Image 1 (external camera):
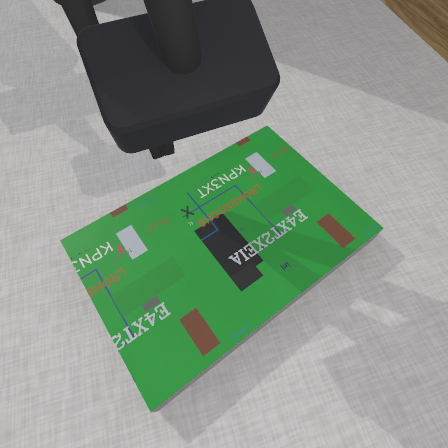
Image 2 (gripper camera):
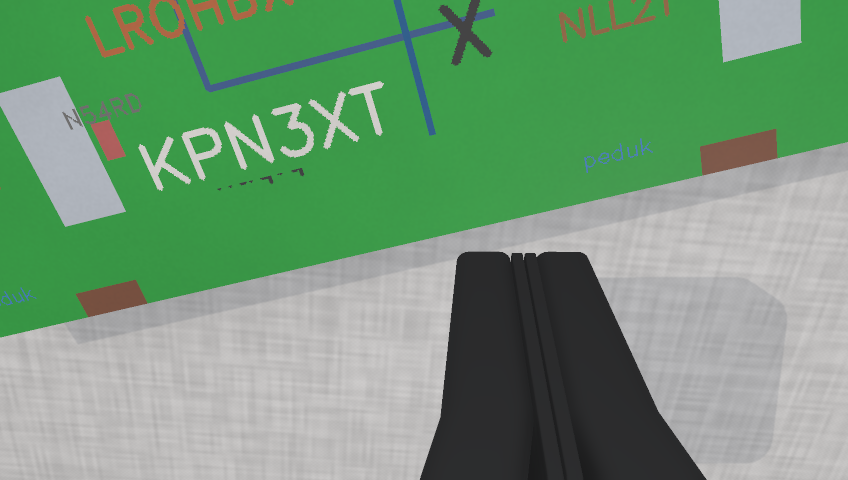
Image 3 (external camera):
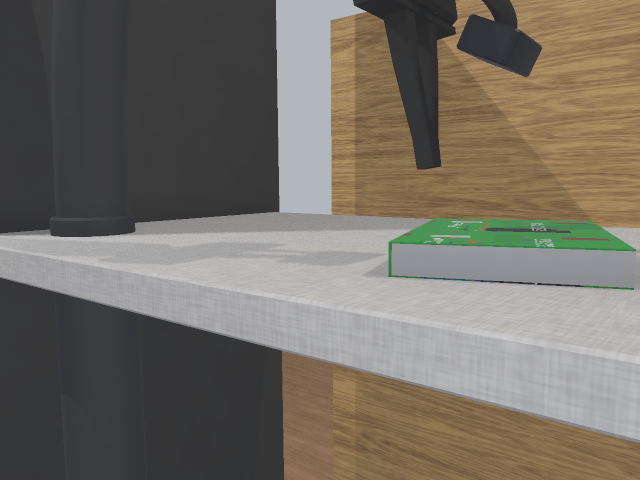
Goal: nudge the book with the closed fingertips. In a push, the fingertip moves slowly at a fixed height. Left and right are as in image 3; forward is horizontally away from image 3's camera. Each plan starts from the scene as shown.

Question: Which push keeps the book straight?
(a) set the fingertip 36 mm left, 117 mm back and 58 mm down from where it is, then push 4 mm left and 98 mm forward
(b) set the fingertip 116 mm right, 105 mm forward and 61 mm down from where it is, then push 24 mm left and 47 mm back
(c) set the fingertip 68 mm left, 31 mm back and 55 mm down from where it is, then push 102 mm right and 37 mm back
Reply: (b)

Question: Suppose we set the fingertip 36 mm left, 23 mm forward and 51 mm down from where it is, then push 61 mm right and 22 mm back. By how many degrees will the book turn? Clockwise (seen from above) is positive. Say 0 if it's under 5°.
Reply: 0

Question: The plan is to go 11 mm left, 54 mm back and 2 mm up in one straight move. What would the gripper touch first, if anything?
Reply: Nothing

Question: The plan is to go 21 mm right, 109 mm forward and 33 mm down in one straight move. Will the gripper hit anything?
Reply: No

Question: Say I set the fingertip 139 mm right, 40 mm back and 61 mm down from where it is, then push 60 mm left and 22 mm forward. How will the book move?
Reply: It slides along with almost no turn.

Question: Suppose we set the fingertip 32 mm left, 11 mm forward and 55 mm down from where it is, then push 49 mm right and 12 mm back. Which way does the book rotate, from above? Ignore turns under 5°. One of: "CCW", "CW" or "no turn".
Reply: no turn

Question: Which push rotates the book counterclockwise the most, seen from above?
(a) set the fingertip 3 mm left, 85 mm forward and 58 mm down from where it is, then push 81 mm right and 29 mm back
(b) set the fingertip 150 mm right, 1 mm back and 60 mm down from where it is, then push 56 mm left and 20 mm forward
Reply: (b)
